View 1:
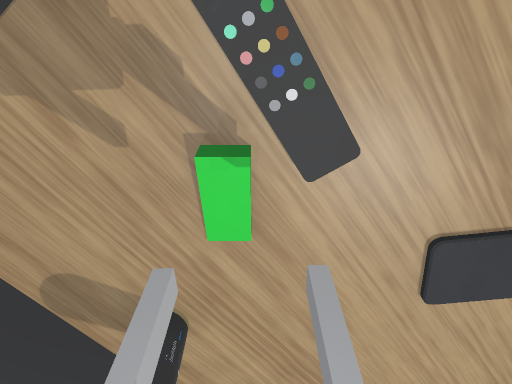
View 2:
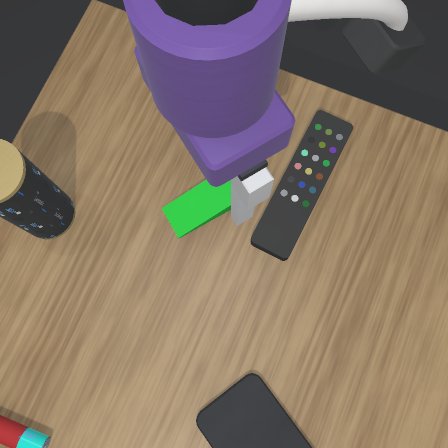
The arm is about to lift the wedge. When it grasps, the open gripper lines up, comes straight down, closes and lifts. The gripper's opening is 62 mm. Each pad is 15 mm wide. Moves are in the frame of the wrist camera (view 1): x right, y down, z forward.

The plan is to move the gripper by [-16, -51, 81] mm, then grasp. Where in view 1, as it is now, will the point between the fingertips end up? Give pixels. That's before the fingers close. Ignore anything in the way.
[223, 178]

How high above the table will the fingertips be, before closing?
5 mm

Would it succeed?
Yes.
